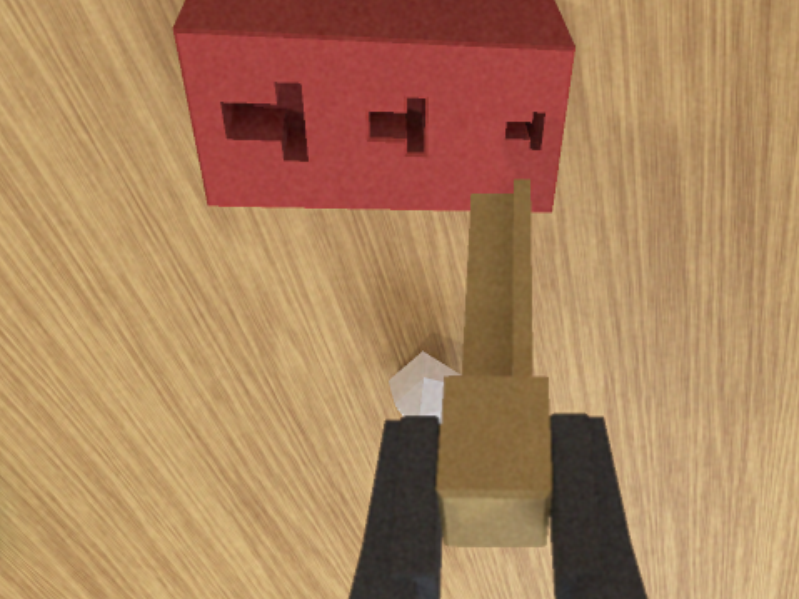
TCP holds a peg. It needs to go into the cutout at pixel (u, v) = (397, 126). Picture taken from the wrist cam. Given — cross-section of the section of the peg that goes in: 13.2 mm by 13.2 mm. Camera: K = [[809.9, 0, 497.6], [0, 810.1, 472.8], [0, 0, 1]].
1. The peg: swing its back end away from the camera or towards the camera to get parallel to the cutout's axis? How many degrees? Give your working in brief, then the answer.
Tip at (500, 204)
50 mm back along its center line: (497, 373)
If it were straight, that would be at (529, 342)
The difference has a component of 30.5 px away from the camera
At about 4.12 px/mm, that's 30.5 / 4.12 = 7.4 mm
Its back end leans asin(7.4 / 50) = 9° that way, so its tip points towards the camera
Answer: Towards, 9 deg
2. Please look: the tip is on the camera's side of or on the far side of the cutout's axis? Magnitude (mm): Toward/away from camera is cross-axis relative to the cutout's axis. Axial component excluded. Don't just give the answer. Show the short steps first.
Tip at (500, 204), cutout at (397, 126)
Gap along the axis ≈ 36.8 mm
Pushed straight in, it lands at (485, 131)
Its miss has a component of 15.0 px away from the camera
Scale that way ≈ 3.89 px/mm
Offset = 15.0 / 3.89 = 3.9 mm
Answer: Far side, 3.9 mm
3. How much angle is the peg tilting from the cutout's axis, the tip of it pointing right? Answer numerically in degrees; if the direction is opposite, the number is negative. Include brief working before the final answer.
Tip at (500, 204)
50 mm back along its center line: (497, 373)
If it were straight, that would be at (529, 342)
The difference has a component of 34.3 px left
At about 5.3 px/mm, that's 34.3 / 5.3 = 6.5 mm
Its back end leans asin(6.5 / 50) = 7° that way, so its tip points right
Answer: 7
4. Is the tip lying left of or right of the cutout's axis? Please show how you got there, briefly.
Tip at (500, 204), cutout at (397, 126)
Gap along the axis ≈ 36.8 mm
Pushed straight in, it lands at (485, 131)
Its miss has a component of 86.7 px right
Scale that way ≈ 3.92 px/mm
Offset = 86.7 / 3.92 = 22.1 mm
Answer: Right
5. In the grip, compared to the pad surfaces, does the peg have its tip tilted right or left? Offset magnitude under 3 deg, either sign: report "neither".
neither
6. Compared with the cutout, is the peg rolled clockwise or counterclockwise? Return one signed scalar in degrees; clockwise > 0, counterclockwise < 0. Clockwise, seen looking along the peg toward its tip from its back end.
-5
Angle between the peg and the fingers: 2 deg
